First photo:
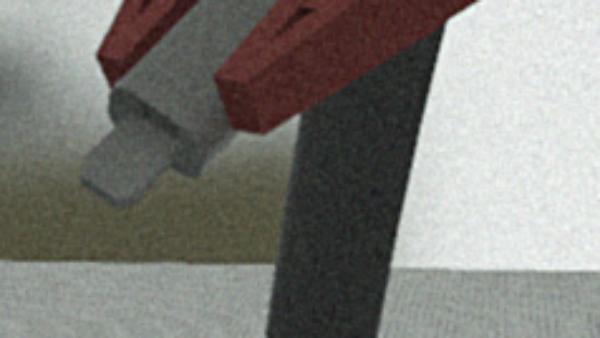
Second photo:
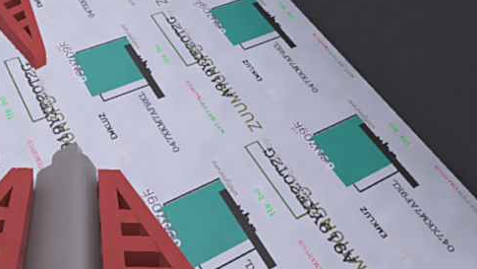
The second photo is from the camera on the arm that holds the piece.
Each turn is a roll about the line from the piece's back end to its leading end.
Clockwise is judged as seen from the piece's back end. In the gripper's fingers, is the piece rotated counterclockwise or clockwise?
counterclockwise
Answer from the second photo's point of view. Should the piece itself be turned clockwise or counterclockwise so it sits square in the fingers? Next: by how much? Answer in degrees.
32° clockwise
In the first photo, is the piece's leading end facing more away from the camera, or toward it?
toward
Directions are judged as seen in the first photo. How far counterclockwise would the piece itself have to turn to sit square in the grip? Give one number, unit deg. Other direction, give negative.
32
